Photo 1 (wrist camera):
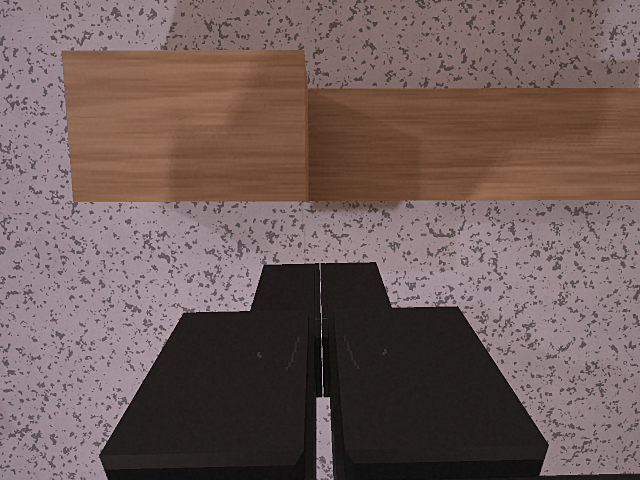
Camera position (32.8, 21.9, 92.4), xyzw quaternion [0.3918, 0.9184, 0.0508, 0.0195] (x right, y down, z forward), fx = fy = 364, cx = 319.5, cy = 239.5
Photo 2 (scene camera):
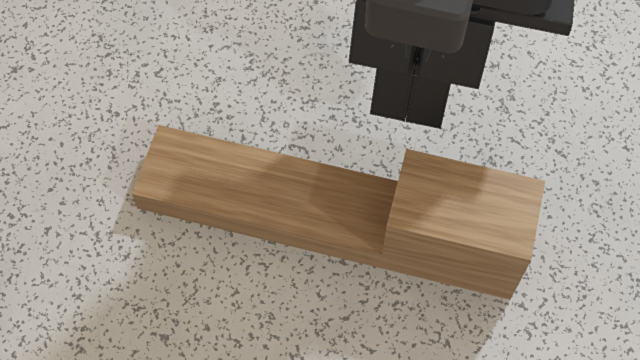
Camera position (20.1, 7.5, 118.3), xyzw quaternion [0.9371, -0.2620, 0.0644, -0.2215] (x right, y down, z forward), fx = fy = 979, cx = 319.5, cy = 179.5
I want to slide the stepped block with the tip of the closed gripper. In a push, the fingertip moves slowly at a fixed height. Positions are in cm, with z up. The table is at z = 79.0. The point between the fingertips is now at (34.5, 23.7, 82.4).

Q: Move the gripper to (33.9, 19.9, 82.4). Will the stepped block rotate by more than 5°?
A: Yes
